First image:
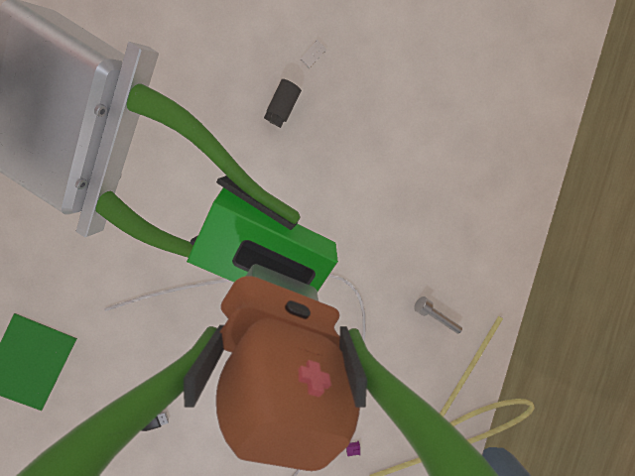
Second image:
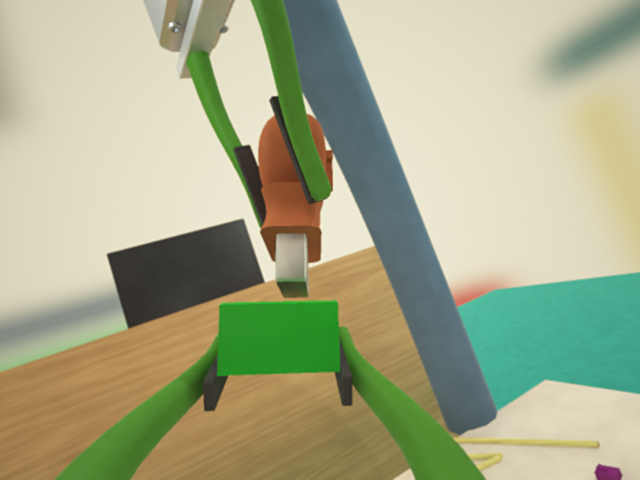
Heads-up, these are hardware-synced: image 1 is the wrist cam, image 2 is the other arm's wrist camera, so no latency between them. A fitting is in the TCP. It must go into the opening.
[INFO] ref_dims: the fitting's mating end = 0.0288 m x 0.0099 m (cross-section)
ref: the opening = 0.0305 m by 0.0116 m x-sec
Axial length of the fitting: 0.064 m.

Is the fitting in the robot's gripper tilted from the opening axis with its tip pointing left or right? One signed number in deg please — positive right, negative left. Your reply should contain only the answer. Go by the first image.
-8
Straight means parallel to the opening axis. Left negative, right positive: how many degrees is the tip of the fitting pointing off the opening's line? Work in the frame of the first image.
-8°
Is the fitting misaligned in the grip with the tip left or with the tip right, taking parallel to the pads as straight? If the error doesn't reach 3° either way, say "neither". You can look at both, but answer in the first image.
Left
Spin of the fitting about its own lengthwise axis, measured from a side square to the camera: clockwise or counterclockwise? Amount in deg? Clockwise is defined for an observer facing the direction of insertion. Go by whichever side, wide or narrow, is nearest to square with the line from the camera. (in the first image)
33° clockwise
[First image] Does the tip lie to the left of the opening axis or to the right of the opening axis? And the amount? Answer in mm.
3.3 mm right
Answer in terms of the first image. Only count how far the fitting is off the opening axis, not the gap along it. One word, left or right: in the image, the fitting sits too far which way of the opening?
right
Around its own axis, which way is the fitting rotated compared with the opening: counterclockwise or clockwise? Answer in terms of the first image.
Clockwise
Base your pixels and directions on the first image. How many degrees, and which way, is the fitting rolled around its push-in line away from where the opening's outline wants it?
3° clockwise.
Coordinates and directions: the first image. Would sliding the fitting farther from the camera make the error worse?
Yes
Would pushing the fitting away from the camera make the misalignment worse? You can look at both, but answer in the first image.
Yes
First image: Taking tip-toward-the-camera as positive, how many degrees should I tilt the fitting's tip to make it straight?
-3 degrees
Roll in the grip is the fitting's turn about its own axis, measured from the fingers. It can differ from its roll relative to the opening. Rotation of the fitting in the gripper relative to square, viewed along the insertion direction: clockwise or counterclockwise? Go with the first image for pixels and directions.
Clockwise
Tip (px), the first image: [280, 284]
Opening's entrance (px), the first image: [274, 268]
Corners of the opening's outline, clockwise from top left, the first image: [245, 240], [314, 272], [301, 293], [233, 263]
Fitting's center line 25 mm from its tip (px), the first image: [284, 331]
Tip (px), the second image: [293, 290]
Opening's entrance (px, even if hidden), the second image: [284, 303]
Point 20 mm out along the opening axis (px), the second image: [283, 243]
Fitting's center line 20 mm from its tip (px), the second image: [293, 236]
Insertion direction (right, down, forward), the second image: [0.02, 0.98, -0.18]
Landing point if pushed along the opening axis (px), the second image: [293, 302]
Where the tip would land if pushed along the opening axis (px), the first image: [281, 278]
